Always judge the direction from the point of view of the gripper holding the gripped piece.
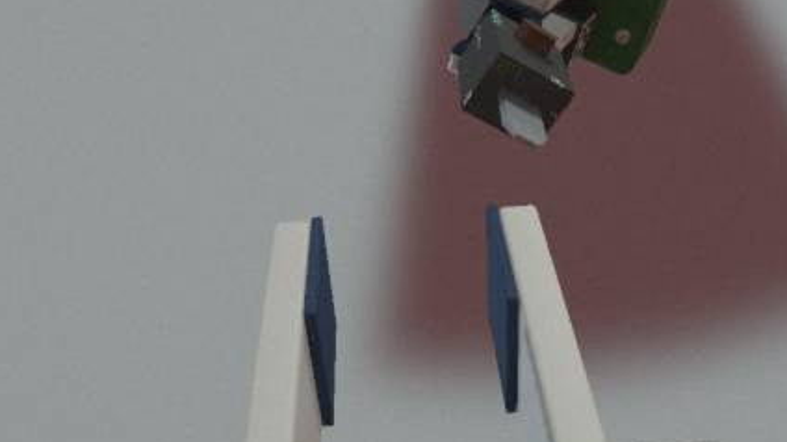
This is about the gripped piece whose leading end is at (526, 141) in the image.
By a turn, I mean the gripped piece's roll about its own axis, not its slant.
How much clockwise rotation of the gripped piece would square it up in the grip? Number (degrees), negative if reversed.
17
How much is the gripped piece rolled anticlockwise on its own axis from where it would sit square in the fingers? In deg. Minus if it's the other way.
17
